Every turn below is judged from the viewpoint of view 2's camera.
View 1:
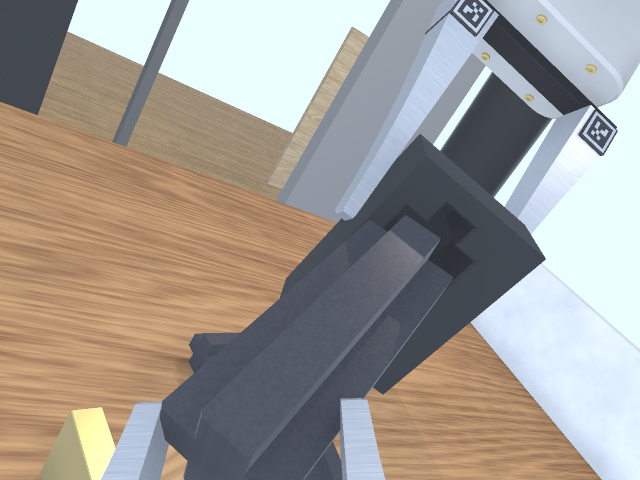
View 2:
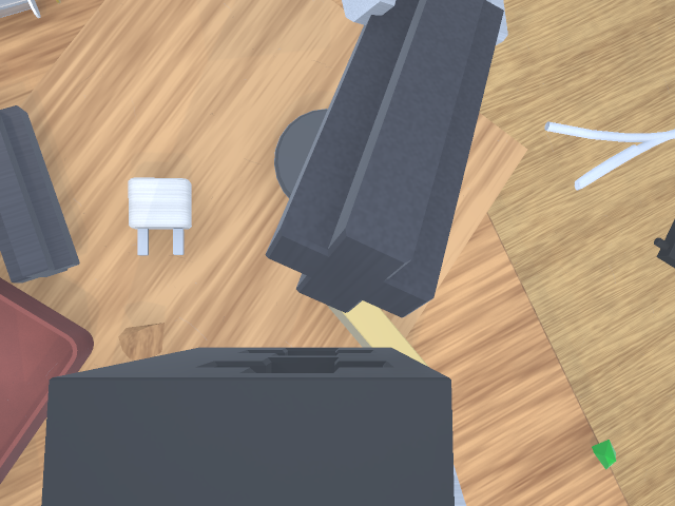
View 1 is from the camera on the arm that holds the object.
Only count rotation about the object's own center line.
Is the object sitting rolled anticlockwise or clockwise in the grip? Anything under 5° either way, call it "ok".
Anticlockwise

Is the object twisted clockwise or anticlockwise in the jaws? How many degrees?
Anticlockwise, 20°

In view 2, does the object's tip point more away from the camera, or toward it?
Toward
